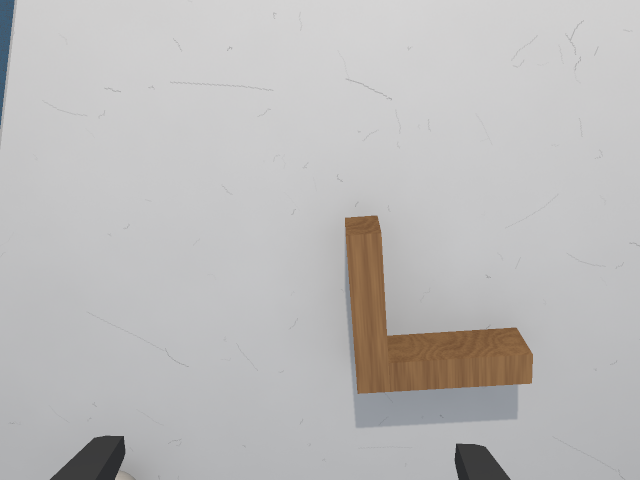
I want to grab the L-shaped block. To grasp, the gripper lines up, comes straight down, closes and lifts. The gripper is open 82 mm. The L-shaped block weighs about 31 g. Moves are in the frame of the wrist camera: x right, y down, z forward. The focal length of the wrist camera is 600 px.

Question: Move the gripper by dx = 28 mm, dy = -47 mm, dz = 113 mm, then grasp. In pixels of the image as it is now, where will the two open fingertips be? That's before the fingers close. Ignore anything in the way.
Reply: (273, 248) and (461, 251)

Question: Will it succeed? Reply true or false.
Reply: true
